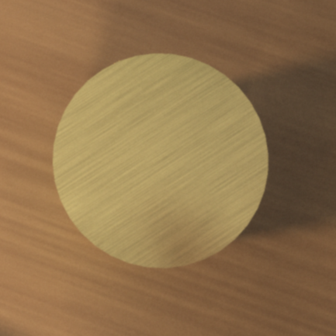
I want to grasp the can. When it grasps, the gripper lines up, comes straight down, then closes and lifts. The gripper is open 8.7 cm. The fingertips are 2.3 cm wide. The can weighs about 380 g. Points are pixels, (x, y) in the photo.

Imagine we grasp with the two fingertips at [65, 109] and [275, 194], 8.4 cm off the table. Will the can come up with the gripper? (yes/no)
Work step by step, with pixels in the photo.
Way in: clear.
The fingers overlap it by 2.6 cm from their tips.
Width at the pads: 7.3 cm
Once gripped, the pads press on it head-on.
Weight: about 380 g
Center of mass: [149, 171], 0.7 cm horizontally from the middle of where it's gripped
The pads can hold that.
Answer: yes
